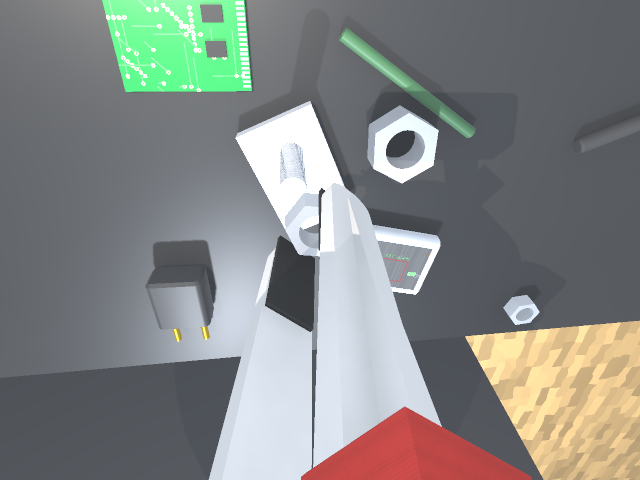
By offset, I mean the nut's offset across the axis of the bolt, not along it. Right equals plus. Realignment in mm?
-8 mm
